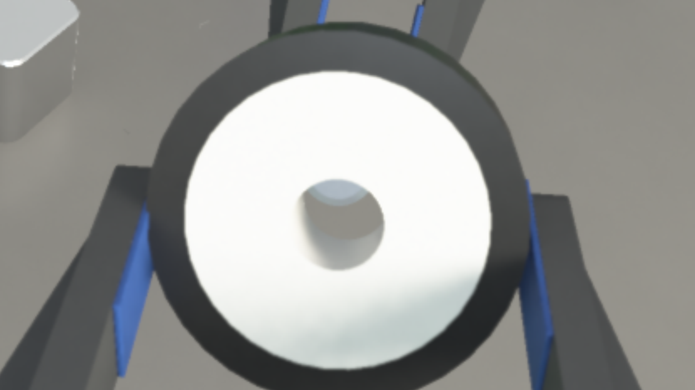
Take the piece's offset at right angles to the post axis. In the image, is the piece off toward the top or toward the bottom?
Bottom

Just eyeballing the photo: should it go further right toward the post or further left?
It should go further left.

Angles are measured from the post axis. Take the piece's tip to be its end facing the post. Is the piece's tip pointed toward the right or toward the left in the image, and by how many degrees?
Toward the right, 4°

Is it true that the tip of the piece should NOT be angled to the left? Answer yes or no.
no

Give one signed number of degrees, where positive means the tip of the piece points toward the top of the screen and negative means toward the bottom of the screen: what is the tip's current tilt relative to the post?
5

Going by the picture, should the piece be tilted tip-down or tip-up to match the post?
tip-down

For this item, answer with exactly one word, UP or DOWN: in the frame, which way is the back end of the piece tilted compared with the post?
DOWN
